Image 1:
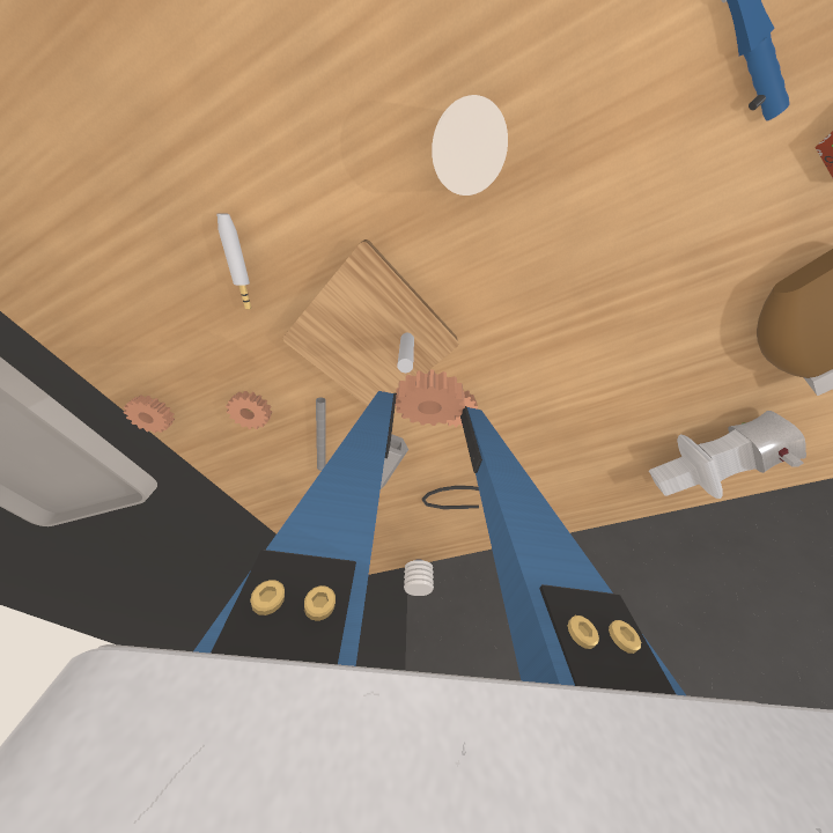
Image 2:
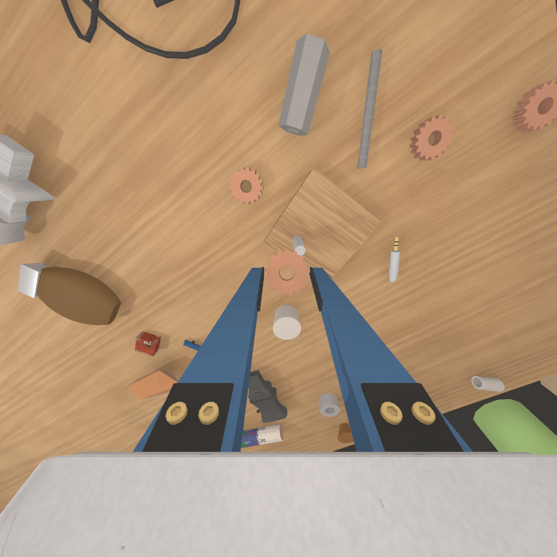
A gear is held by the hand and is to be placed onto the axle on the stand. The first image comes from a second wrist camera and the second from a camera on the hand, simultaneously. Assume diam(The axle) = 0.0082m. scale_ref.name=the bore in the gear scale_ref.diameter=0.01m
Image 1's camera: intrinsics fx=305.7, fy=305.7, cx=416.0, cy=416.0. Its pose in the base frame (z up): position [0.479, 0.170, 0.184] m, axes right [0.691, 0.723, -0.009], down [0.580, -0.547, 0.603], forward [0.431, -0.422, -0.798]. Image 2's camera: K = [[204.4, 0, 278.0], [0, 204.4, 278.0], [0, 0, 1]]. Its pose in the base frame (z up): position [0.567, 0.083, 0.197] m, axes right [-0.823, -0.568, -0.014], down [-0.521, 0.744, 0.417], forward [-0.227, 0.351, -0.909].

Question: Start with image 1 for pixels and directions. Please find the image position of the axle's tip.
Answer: (405, 365)

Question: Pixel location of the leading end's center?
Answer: (429, 392)

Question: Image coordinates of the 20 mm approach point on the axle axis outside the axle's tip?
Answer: (403, 386)

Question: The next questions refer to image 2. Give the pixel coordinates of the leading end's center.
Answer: (287, 272)

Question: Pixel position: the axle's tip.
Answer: (300, 250)

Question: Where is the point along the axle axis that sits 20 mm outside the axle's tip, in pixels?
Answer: (302, 259)

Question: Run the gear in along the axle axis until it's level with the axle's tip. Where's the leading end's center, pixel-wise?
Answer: (286, 257)

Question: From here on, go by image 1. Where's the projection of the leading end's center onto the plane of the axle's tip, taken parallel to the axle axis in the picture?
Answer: (428, 360)

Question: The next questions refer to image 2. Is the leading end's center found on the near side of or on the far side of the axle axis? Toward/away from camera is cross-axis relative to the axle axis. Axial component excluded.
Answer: far side

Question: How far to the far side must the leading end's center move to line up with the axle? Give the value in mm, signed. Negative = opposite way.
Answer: -4

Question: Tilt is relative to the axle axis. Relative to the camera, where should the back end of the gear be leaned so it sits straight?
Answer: Away from the camera

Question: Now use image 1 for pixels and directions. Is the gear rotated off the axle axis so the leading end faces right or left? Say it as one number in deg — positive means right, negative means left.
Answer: 1
